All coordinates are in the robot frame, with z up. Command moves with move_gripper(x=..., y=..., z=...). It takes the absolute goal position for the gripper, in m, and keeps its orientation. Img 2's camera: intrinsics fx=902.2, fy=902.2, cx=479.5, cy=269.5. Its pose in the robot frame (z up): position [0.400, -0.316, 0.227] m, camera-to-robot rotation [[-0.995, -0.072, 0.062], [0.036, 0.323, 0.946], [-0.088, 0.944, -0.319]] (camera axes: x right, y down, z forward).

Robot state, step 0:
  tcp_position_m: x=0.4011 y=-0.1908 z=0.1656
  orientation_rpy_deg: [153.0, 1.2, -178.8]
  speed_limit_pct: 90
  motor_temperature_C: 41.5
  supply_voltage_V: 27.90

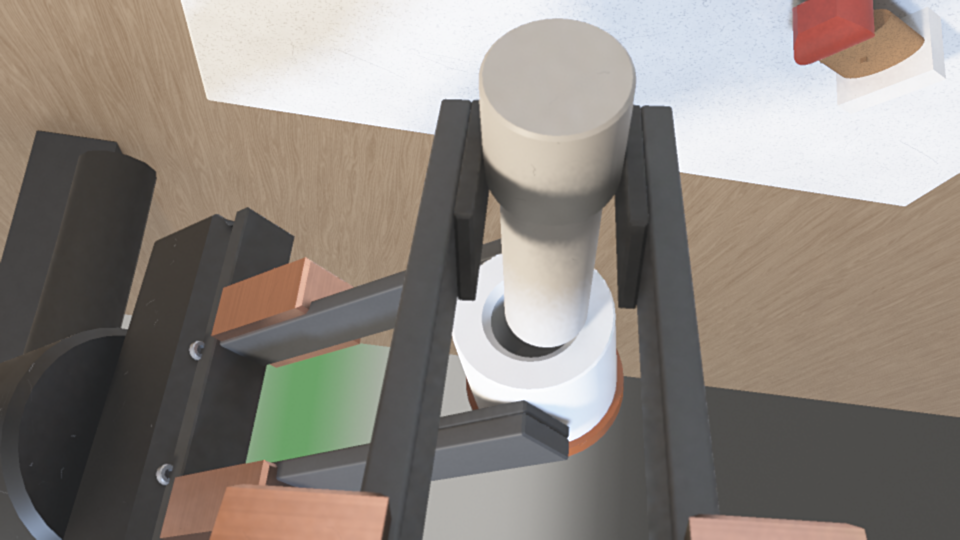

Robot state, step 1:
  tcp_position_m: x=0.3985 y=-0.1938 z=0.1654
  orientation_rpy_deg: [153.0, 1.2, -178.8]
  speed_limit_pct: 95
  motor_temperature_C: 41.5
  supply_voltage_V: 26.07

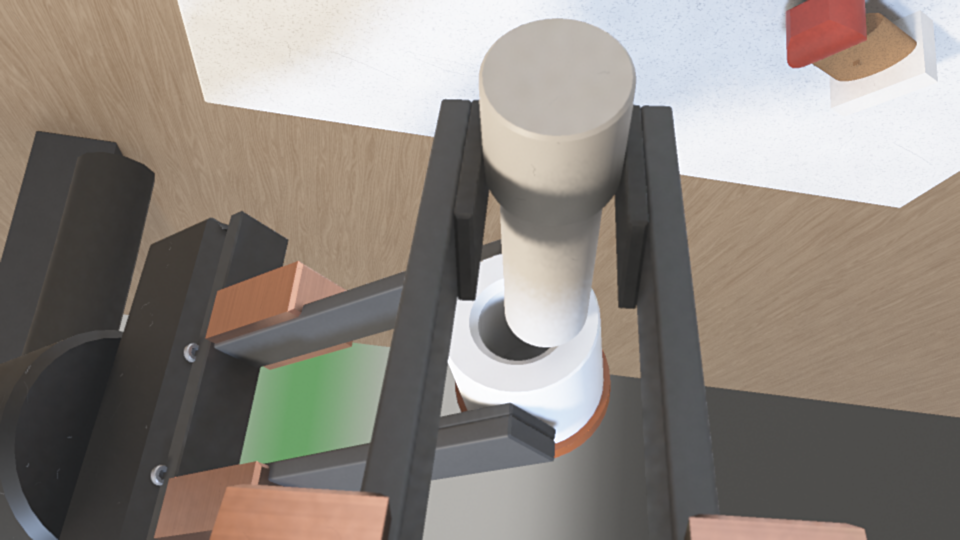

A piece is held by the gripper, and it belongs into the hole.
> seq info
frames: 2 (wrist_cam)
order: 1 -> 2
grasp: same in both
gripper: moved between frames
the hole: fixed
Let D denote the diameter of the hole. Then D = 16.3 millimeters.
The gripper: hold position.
move_gripper(x=0.3985, y=-0.1938, z=0.1654)
